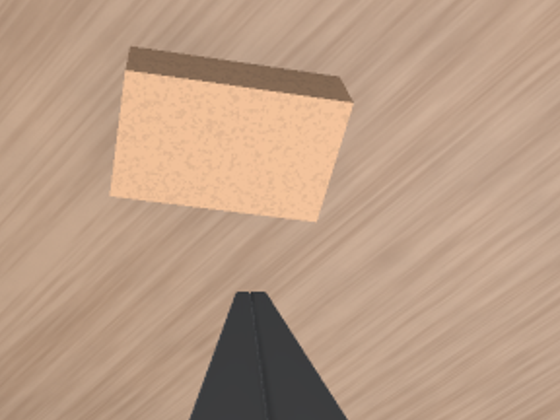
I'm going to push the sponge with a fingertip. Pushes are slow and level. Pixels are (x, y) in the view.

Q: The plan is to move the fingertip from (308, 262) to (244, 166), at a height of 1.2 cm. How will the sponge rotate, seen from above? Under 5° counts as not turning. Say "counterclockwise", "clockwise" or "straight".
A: counterclockwise
